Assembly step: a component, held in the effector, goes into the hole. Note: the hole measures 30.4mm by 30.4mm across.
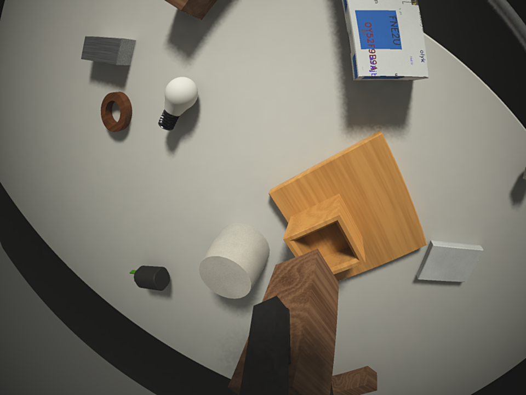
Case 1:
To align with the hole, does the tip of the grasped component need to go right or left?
right
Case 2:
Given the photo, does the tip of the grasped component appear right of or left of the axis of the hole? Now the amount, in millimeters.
left, 9.1 mm
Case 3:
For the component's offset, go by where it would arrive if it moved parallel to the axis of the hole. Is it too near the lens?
No
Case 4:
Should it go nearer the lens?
Yes
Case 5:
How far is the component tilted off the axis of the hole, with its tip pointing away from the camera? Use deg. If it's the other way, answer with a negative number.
0
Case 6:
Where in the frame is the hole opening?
(325, 251)
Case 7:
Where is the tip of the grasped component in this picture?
(307, 274)
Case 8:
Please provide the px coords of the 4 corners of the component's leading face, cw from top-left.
(275, 264), (317, 248), (338, 282), (298, 295)
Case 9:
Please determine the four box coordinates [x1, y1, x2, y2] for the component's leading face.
[275, 248, 338, 295]
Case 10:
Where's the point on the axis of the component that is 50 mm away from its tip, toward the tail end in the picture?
(293, 340)
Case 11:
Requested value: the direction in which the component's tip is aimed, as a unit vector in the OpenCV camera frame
[0.25, -0.39, 0.89]
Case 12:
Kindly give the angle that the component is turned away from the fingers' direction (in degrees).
14°
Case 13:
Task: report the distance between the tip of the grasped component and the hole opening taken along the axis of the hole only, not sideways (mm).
13.5 mm
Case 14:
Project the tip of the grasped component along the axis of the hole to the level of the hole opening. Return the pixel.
(309, 260)
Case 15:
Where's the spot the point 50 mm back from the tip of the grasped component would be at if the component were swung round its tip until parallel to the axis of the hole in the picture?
(293, 340)
